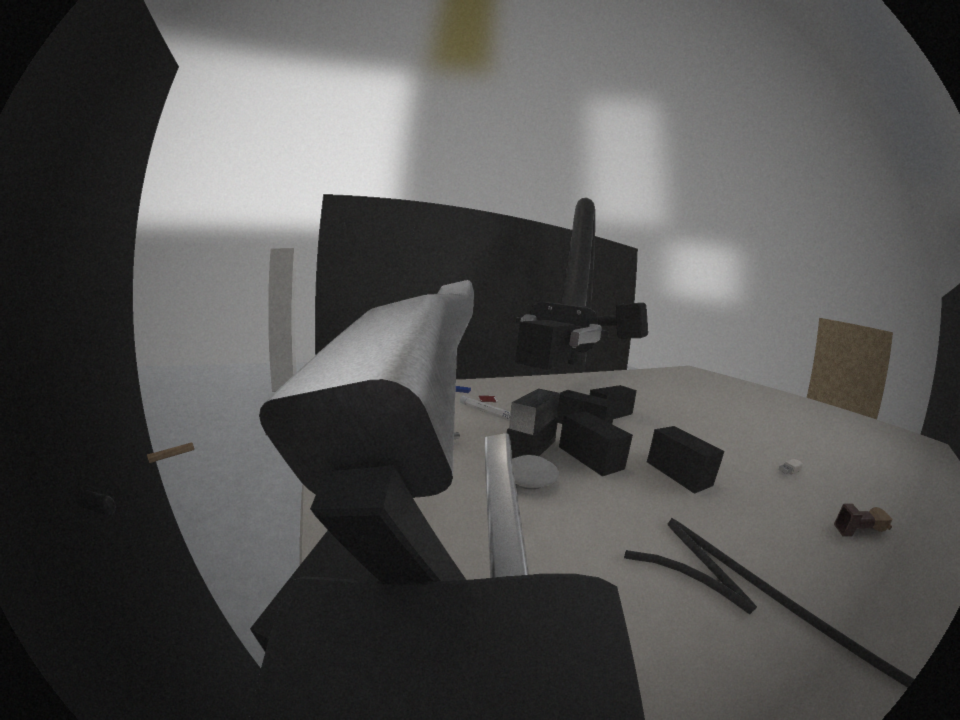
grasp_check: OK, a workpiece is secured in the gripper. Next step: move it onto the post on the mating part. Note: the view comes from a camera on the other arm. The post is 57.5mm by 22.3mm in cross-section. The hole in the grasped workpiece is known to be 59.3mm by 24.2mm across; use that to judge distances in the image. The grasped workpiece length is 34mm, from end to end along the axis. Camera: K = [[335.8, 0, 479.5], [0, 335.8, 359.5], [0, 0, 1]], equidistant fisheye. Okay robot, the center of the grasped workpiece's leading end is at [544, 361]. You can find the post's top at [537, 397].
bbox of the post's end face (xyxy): [511, 388, 559, 407]
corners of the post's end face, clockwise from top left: [511, 402], [538, 388], [559, 392], [536, 407]
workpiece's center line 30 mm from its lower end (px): [549, 327]
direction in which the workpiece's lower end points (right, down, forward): [-0.10, 0.97, 0.21]
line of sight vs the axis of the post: 74 deg
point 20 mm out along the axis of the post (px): [539, 375]

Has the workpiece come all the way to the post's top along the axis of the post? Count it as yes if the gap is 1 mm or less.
no
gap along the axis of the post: 32.5 mm
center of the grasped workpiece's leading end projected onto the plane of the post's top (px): [541, 396]
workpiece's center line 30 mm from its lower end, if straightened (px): [548, 326]

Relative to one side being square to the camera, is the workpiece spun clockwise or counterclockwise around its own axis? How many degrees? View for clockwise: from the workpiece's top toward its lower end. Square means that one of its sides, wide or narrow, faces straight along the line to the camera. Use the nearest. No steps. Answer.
clockwise, 19 deg

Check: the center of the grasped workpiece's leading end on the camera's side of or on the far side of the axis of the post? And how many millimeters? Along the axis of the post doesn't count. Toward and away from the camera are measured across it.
Unclear from this view: somewhere between 7.0 mm to the camera's side and 6.0 mm to the far side. A closer look or another angle would help.

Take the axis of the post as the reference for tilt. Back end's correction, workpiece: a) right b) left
b

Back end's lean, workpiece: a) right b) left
a

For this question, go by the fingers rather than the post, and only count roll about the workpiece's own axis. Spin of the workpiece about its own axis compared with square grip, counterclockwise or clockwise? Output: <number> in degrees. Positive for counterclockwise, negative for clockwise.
-12
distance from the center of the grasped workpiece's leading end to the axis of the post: 3.8 mm
